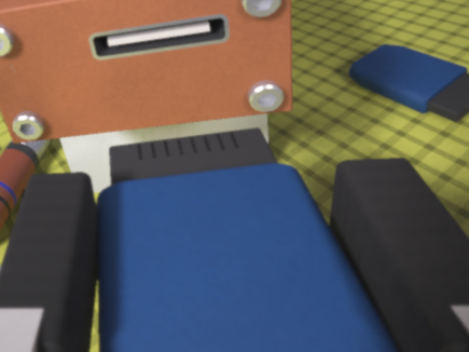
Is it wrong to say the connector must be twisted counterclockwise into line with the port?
No

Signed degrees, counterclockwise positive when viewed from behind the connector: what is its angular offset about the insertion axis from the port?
-4

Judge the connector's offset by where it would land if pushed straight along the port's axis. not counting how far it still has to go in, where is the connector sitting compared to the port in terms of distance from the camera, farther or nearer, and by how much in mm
farther, 9.7 mm

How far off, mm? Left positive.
-2.5 mm

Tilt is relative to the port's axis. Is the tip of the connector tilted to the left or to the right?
The tip is tilted to the left.

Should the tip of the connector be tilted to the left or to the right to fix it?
The tip should be tilted to the right.

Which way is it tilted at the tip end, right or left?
left
